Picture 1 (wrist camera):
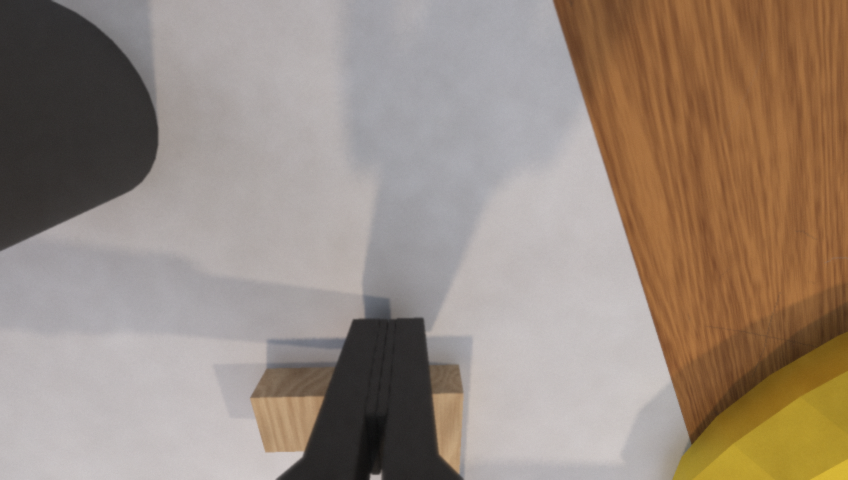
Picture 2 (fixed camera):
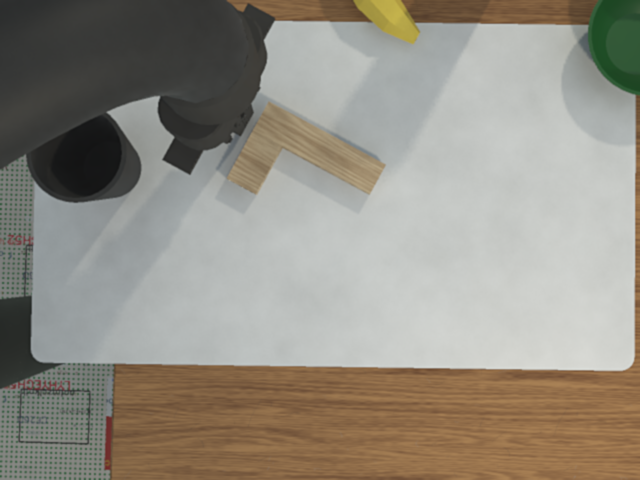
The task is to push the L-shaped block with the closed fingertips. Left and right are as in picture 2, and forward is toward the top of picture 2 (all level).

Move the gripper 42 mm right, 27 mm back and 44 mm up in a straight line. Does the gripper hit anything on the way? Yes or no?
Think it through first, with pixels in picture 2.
Path of the gripper's tip: (236, 118) to (284, 143)
Height above the table: 9 mm to 53 mm
Nothing is in the way.
Answer: No
